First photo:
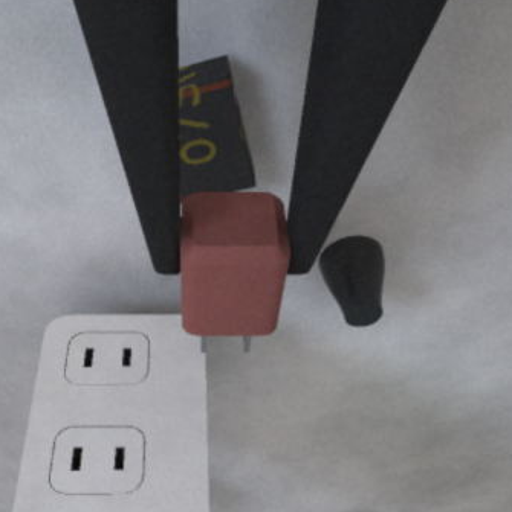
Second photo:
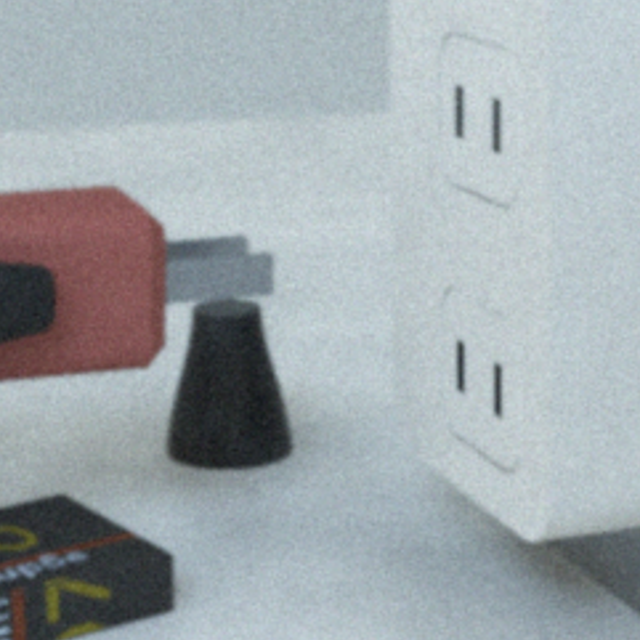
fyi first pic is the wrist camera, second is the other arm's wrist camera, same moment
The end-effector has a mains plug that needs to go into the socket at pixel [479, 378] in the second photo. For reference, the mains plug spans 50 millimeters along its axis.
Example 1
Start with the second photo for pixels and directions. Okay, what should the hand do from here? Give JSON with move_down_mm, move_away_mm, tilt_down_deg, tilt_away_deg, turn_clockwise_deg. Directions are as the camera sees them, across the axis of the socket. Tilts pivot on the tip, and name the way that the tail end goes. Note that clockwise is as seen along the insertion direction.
{"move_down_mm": 19.9, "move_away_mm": -33.6, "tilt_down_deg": 1, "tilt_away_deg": 0, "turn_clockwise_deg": 0}

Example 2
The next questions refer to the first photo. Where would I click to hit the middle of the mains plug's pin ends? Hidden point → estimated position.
(224, 345)

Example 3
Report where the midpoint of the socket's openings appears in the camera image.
(107, 357)

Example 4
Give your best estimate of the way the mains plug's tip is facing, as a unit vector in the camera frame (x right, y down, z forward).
[0.00, 0.59, 0.81]

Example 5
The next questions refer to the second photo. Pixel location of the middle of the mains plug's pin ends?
(259, 264)

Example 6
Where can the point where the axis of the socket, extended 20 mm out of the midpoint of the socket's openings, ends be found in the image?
(346, 393)

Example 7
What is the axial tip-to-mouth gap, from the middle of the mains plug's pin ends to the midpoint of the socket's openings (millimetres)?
20.0 mm

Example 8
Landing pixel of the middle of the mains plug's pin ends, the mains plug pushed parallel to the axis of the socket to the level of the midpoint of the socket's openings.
(380, 252)

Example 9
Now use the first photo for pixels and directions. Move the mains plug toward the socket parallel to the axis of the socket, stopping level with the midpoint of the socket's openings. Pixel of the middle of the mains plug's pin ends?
(221, 382)

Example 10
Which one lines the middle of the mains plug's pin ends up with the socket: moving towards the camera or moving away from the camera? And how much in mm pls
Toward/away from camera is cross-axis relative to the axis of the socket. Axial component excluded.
away, 12.7 mm

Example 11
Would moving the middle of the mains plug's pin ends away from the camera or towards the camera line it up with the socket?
away
